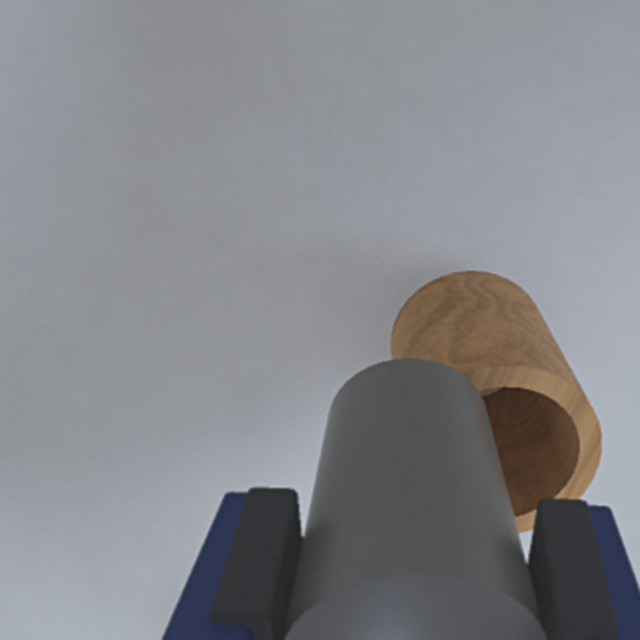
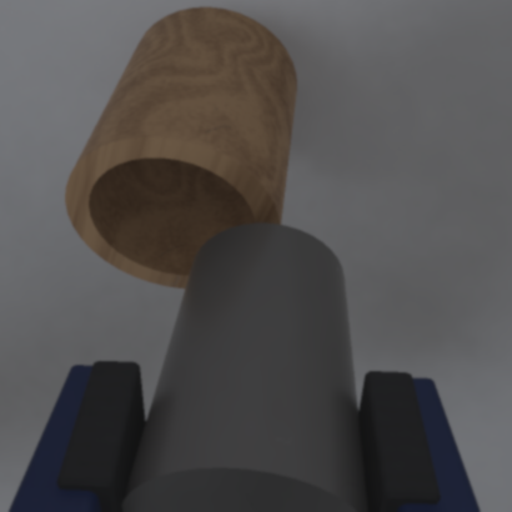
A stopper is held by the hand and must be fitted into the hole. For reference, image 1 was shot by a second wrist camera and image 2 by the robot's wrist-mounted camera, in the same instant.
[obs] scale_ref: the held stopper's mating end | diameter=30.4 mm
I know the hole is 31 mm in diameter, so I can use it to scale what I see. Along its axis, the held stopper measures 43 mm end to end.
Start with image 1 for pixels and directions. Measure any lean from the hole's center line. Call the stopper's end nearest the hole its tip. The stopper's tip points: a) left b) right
b

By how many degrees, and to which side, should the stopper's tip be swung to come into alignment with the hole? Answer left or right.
2.8 degrees, left

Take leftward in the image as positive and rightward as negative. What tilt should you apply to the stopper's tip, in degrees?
2.8°

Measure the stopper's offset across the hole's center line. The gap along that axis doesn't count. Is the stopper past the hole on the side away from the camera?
No

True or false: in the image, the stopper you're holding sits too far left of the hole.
True

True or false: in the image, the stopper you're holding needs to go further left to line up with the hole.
False

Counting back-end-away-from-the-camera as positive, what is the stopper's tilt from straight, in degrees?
4.6 degrees
